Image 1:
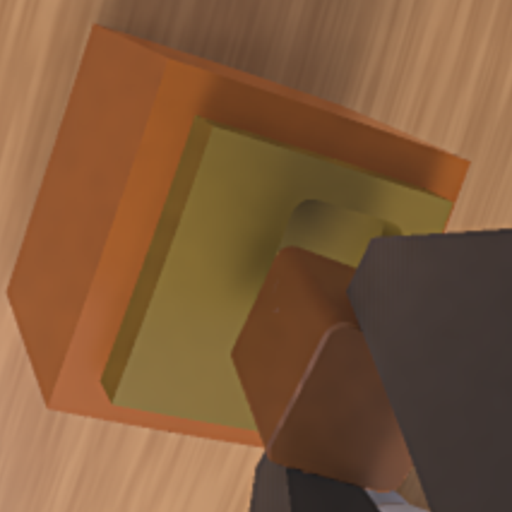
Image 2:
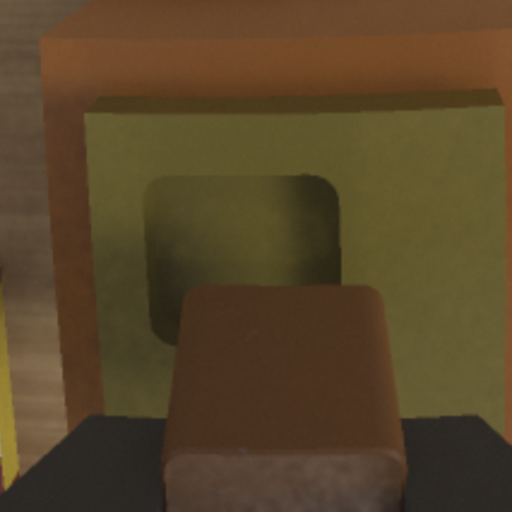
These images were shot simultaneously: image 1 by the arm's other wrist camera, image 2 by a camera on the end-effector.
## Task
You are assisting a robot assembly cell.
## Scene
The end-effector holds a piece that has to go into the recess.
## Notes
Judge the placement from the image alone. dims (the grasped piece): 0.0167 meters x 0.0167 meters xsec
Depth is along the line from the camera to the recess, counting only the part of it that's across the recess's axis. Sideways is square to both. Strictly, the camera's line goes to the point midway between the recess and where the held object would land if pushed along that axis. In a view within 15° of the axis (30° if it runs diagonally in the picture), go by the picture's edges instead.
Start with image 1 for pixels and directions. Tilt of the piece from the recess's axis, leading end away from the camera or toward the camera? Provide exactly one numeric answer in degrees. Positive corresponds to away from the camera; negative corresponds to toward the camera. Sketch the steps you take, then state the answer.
Leading end at (313, 323)
20 mm back along its center line: (360, 402)
If it were straight, that would be at (392, 398)
The difference has a component of 19.5 px toward the camera
At about 7.05 px/mm, that's 19.5 / 7.05 = 2.8 mm
Its rear end leans asin(2.8 / 20) = 8° that way, so its leading end points away from the camera
So: 8
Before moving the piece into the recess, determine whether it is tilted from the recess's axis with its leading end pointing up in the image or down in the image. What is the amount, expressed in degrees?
up, 7°
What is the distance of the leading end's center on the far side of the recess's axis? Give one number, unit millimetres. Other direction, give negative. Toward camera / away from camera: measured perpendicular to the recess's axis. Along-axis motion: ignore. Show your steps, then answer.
Image 1: leading end at (313, 323), recess at (331, 274)
Image 2: leading end at (283, 360), recess at (242, 264)
Let g be the gap along the axis, d the offset away from image 1's camera, and s the offset downward in image 1
s ≈ 6.0 mm
In image 1 it looks 2.0 mm out along the axis: 0.57 g + 0.82 d - 0.03 s = 2.0
In image 2 it looks 7.6 mm out along the axis: 0.38 g - 0.92 d + 0.11 s = 7.6
Solving: g = 9.2 mm, d = -3.7 mm
So: -3.7
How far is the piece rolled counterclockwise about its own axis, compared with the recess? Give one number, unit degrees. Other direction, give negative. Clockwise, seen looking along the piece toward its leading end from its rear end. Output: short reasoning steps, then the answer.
Across its leading end, its midline runs from (284, 380) to (342, 262)
Matched to the recess, that would run from (287, 381) to (340, 261)
So it's rolled about 2° clockwise
So: -2
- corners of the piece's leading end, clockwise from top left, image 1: (281, 240), (400, 283), (341, 398), (224, 361)
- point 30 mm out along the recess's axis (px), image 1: (452, 373)
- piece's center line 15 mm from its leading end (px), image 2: (283, 469)
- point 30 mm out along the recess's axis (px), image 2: (200, 414)
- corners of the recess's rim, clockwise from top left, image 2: (141, 174), (338, 174), (343, 348), (151, 346)
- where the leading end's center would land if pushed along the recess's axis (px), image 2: (290, 318)
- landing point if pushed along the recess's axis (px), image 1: (283, 294)
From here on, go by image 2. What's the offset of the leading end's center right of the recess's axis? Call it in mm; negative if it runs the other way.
5.3
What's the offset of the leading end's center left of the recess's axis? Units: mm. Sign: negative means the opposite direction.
-5.3
